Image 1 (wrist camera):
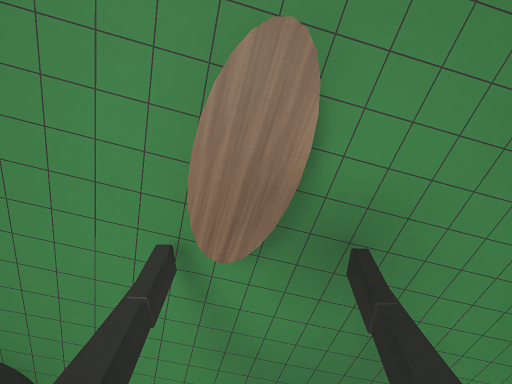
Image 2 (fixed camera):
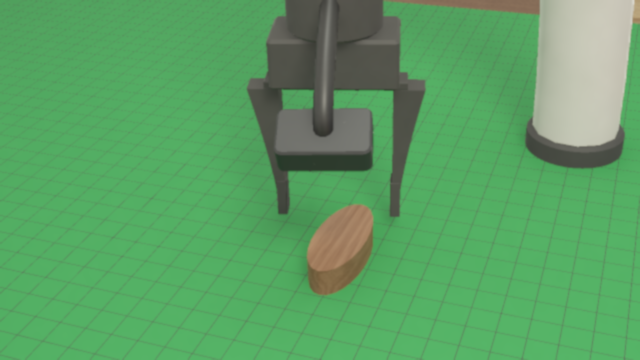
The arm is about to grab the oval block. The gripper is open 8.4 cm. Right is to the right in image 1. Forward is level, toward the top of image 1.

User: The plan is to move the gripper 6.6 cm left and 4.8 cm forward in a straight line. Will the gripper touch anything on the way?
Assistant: Yes.
